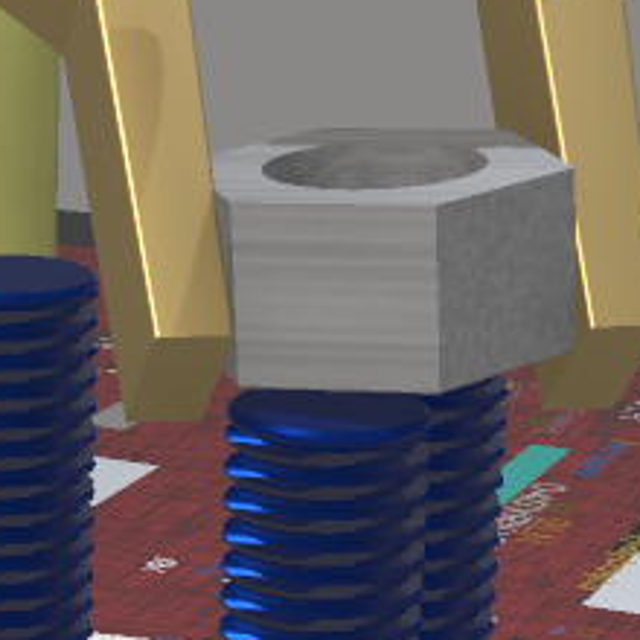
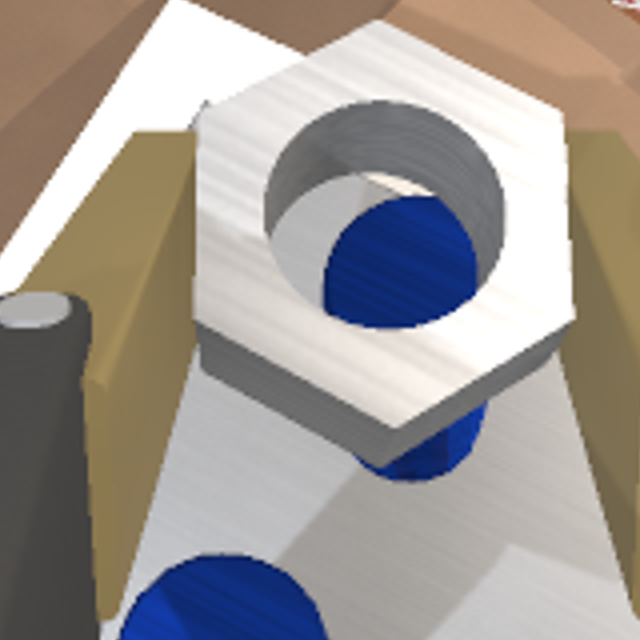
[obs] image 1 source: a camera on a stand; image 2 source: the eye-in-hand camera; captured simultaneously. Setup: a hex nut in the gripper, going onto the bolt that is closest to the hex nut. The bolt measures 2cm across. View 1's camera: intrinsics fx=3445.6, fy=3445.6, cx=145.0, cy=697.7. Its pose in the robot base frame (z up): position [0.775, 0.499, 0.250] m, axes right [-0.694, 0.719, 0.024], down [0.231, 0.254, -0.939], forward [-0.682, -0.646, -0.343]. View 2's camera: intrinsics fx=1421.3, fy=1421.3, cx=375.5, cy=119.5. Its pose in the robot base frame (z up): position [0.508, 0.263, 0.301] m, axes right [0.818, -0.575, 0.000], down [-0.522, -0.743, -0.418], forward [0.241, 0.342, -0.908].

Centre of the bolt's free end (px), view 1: (329, 405)
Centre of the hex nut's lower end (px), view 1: (379, 345)
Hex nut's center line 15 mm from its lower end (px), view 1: (375, 186)
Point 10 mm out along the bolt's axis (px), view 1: (334, 300)
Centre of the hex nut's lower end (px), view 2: (371, 274)
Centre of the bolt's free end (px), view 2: (419, 282)
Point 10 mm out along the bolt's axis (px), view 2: (422, 248)
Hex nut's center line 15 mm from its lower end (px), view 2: (384, 219)
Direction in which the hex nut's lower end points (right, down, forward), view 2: [-0.08, 0.41, 0.91]
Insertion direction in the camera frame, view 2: [0.00, 0.42, 0.91]
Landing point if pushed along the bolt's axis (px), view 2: (371, 291)
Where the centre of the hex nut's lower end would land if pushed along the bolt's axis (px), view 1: (377, 401)
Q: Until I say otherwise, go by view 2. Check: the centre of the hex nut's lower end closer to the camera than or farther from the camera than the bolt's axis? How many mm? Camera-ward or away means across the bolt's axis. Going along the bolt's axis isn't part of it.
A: Closer, 1.2 mm
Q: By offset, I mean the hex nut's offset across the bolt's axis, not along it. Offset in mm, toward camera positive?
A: 1.2 mm
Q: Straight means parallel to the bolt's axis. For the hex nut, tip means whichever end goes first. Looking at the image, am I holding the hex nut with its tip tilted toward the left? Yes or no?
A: Yes
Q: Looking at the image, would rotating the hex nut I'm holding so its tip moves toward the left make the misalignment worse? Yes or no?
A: Yes
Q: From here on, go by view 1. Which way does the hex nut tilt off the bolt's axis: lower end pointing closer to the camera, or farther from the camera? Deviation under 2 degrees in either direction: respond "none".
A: none
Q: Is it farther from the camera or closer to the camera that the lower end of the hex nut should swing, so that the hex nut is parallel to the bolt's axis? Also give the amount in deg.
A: Closer, 1 degree
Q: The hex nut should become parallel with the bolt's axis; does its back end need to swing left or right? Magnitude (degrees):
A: Right, 4 degrees
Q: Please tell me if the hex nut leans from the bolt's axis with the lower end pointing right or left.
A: Right
